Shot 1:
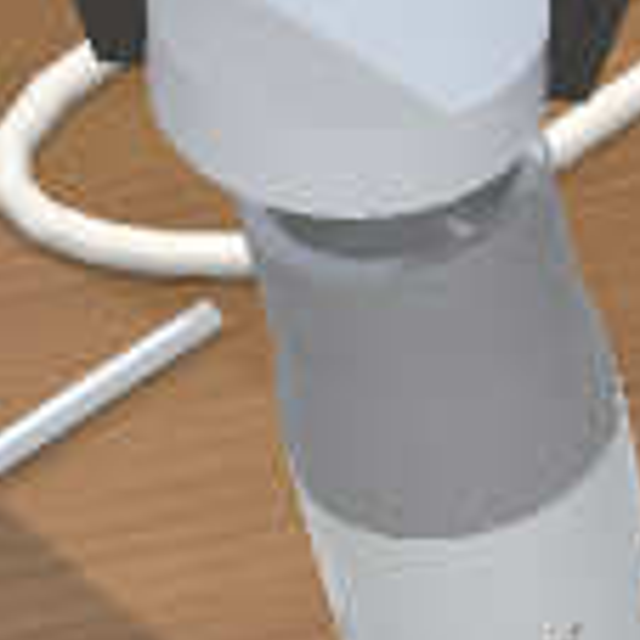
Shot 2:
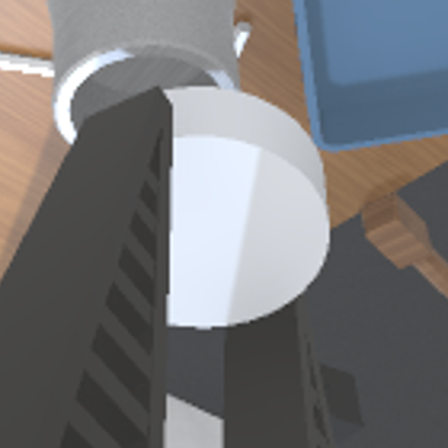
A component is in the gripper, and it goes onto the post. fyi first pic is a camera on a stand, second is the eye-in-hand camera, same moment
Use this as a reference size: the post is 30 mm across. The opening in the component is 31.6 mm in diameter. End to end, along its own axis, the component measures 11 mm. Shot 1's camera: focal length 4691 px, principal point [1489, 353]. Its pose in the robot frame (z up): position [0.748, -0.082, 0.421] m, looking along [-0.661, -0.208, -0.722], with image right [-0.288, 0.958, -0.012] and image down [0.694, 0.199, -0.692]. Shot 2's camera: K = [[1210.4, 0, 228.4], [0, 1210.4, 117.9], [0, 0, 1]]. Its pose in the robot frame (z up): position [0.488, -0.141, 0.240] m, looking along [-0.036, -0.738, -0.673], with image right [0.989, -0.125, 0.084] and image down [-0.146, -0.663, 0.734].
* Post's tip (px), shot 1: [392, 170]
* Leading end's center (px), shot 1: [350, 83]
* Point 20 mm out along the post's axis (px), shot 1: [353, 16]
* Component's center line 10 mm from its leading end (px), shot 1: [351, 4]
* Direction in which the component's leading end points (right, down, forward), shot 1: [-0.18, 0.68, 0.71]
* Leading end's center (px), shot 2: [201, 185]
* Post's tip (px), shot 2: [147, 111]
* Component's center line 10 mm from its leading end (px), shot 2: [200, 232]
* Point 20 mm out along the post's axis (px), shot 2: [153, 211]
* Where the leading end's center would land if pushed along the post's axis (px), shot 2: [192, 89]
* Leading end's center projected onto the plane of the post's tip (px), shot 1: [388, 230]

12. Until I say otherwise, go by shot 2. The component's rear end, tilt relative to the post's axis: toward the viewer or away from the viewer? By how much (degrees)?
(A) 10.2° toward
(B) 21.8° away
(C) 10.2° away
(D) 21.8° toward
A

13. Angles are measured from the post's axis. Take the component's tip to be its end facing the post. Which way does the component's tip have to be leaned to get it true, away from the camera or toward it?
Toward

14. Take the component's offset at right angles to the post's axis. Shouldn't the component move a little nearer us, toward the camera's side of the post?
No

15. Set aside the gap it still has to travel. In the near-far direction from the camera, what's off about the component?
It's too near the camera.
